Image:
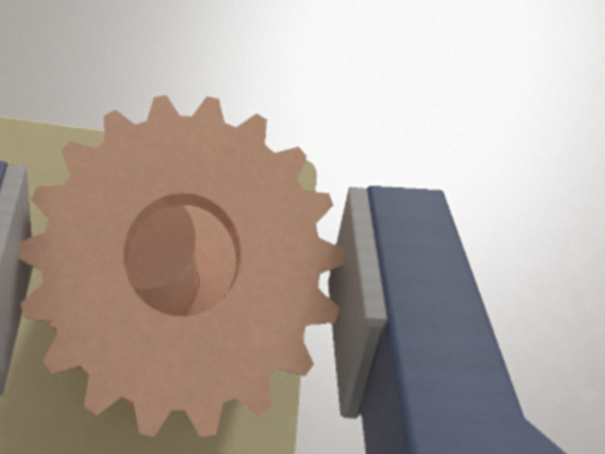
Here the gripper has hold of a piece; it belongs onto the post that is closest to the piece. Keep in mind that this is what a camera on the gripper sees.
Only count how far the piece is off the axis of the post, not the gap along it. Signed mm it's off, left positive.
-4 mm
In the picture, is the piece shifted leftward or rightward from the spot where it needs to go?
It's shifted rightward.
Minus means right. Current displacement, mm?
-4 mm
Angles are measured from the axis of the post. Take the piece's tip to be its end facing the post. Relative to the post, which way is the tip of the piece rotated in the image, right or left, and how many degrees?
Left, 2 degrees
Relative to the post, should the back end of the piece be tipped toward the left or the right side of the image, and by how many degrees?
Toward the left side, 2 degrees
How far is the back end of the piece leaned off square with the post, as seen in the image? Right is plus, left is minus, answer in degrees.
2°
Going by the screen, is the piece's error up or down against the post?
The error is down on the screen.
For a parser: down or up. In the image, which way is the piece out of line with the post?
down
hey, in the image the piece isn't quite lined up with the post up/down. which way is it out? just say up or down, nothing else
down
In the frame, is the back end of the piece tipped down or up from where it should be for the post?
down
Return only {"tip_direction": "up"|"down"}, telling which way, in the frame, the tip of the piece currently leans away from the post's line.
{"tip_direction": "up"}
